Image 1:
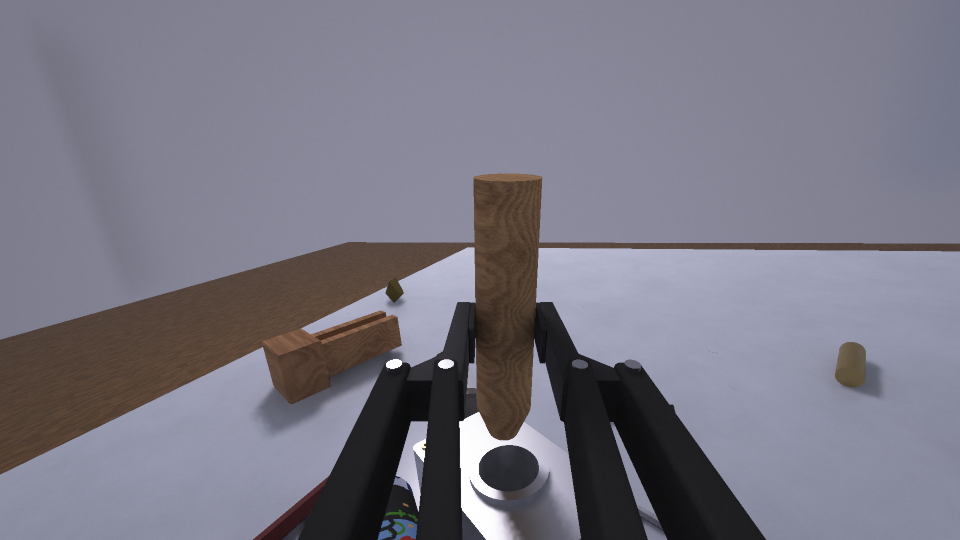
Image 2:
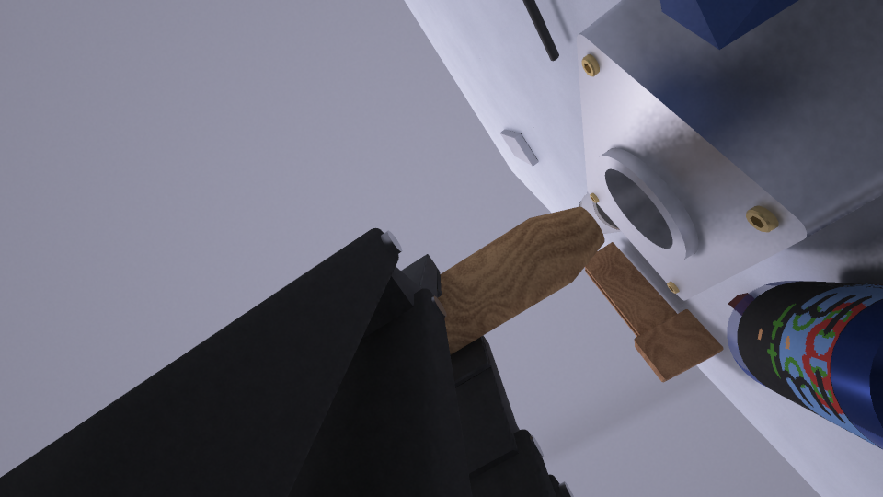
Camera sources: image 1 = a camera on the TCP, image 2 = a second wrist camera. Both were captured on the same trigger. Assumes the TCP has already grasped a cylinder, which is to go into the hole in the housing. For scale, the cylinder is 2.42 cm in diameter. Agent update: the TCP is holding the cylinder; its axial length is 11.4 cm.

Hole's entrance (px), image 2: x=636, y=208
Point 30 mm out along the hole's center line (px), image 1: x=504, y=407
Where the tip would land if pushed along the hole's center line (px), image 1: x=504, y=447

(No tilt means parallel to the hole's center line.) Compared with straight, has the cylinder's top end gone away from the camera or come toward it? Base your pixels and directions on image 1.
Toward

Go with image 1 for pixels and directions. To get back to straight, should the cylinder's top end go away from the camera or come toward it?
Away
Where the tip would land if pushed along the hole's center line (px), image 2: x=619, y=205
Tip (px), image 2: x=590, y=225

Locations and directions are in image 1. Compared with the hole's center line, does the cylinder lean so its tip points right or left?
Left

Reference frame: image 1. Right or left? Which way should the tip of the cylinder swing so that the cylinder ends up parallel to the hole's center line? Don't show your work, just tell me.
Right
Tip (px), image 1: x=503, y=429
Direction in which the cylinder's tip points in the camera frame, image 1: [0.01, 0.93, 0.37]
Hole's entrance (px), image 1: x=508, y=466
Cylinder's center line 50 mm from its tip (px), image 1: x=504, y=334

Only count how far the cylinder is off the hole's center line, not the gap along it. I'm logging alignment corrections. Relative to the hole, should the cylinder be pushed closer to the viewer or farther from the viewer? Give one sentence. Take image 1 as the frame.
It should be pushed closer to the viewer.

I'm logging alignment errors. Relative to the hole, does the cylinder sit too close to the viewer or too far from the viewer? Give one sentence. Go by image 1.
It sits too far from the viewer.
